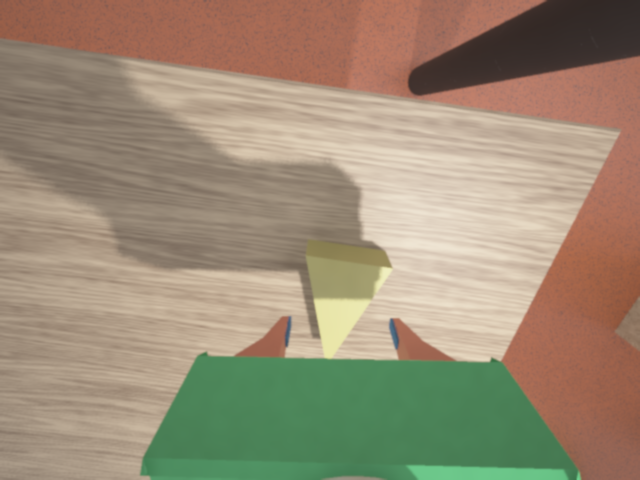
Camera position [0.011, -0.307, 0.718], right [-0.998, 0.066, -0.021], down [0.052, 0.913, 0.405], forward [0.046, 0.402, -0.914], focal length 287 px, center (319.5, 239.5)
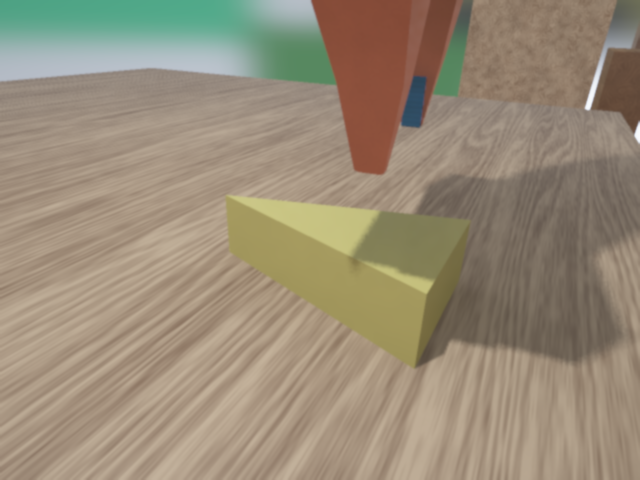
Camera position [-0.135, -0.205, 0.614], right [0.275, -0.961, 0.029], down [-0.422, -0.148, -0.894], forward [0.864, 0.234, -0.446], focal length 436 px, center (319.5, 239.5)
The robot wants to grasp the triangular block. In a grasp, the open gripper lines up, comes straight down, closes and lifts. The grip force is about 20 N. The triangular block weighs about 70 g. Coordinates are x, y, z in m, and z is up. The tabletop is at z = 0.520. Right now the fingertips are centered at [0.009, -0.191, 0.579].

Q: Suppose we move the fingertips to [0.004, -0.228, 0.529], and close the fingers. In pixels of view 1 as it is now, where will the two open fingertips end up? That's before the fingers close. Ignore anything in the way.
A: [301, 232] and [384, 233]

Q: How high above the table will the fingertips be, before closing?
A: 0.009 m

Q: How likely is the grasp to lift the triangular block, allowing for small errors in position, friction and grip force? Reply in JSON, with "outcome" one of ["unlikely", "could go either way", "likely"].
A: {"outcome": "unlikely"}

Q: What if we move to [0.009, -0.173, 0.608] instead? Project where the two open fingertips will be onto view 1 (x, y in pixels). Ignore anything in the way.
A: [288, 383] and [399, 386]

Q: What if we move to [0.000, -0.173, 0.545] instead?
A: [310, 309] and [391, 310]
